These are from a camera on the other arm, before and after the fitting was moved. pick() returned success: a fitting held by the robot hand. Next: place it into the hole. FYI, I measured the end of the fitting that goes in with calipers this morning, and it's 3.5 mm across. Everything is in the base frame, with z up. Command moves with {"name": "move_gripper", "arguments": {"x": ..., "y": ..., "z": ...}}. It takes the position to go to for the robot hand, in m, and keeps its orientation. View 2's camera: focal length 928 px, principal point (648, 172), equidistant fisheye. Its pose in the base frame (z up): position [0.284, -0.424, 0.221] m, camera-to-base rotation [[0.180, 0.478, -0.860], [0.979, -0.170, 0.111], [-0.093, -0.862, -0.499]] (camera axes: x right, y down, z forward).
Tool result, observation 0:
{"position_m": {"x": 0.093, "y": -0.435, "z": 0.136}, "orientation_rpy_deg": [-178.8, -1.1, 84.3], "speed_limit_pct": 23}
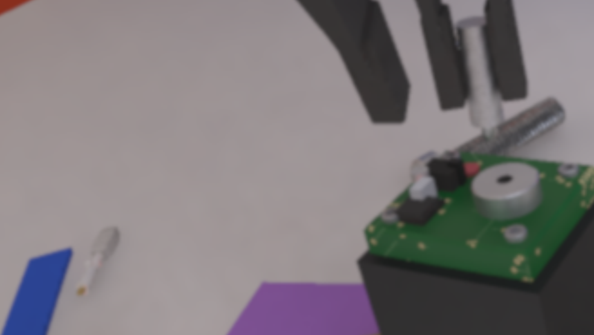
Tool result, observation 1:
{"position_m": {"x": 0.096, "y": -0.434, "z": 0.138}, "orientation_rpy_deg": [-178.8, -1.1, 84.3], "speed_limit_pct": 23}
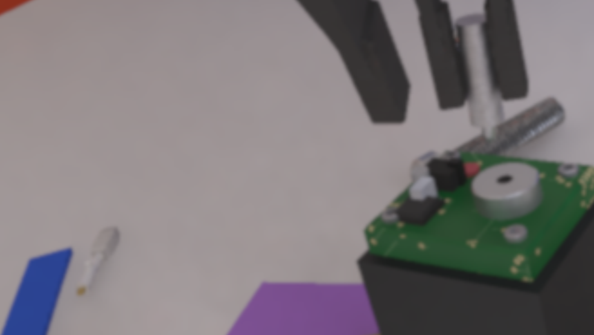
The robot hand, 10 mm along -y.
{"name": "move_gripper", "arguments": {"x": 0.096, "y": -0.444, "z": 0.138}}
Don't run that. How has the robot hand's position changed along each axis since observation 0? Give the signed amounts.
{"x": 0.003, "y": 0.001, "z": 0.002}
